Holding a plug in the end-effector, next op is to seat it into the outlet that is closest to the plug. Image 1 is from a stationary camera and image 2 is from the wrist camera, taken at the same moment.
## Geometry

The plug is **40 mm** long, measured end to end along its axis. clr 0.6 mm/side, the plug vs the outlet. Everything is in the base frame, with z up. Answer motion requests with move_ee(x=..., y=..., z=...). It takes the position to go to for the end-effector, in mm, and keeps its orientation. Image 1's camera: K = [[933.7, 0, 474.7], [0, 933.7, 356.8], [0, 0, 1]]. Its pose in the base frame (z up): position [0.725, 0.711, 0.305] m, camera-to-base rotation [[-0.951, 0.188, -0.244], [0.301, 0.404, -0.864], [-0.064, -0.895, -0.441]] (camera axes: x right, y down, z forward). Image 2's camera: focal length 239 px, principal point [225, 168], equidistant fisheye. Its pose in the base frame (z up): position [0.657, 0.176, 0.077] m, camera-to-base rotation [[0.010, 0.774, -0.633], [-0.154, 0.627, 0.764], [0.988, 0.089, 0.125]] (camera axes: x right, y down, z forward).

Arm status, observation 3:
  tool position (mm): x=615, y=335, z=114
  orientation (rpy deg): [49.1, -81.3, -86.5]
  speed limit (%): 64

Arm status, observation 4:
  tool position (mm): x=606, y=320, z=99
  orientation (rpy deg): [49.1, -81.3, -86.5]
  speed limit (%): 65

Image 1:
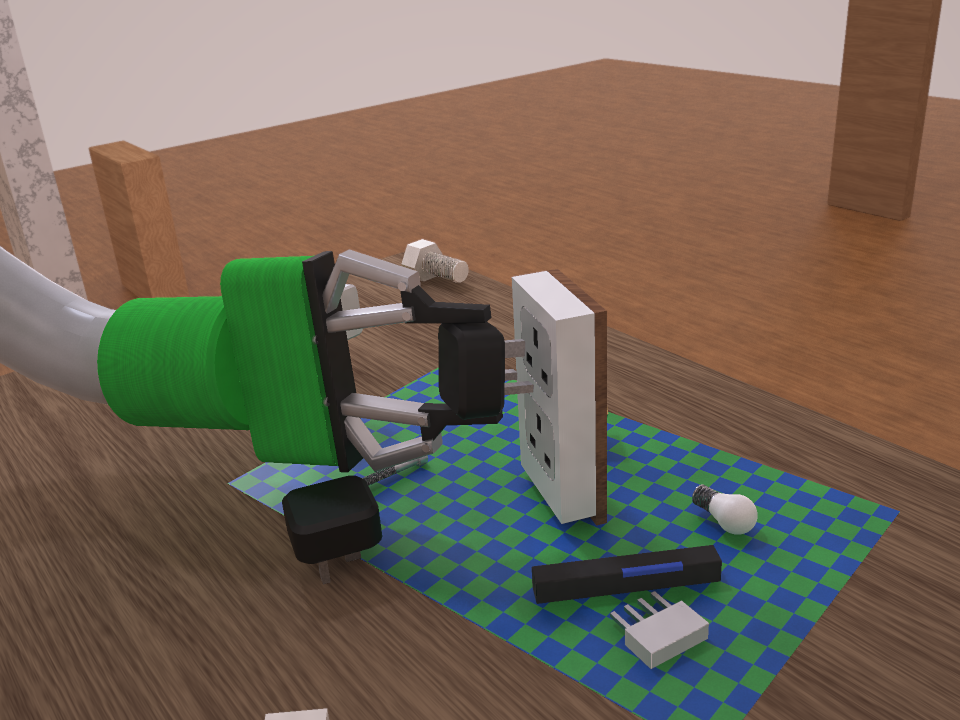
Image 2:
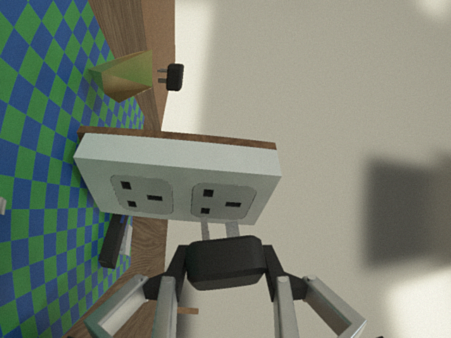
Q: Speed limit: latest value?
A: 65%
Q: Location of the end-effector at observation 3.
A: x=615, y=335, z=114
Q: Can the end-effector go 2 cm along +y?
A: move_ee(x=606, y=340, z=99)
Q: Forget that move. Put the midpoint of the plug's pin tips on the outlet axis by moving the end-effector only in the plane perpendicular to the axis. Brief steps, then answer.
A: Now at x=606, y=320, z=99
Move by x=0, y=-9, z=0
x: 606 + 0 = 606
y: 320 - 9 = 311
z: 99 + 0 = 99
Answer: move_ee(x=606, y=311, z=99)
